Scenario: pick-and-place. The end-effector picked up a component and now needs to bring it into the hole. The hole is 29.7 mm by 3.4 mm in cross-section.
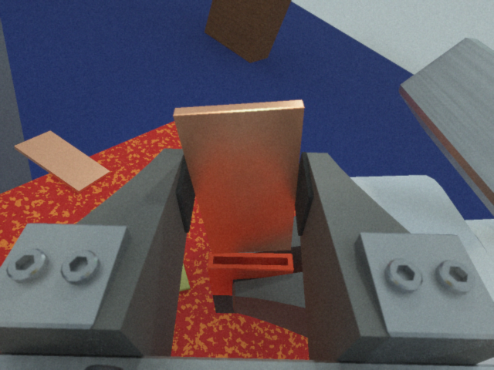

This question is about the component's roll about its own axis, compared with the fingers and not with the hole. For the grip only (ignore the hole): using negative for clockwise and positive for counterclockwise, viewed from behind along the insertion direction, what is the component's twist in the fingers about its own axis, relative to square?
2.3°
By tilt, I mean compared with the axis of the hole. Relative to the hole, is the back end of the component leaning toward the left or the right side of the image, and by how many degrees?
Toward the left side, 3.8 degrees
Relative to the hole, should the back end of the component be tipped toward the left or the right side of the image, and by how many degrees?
Toward the right side, 3.8 degrees
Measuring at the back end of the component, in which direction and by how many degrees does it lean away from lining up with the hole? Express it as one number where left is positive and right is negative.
+3.8°
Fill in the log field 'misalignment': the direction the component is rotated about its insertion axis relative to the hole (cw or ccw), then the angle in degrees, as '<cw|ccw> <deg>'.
ccw 2.3
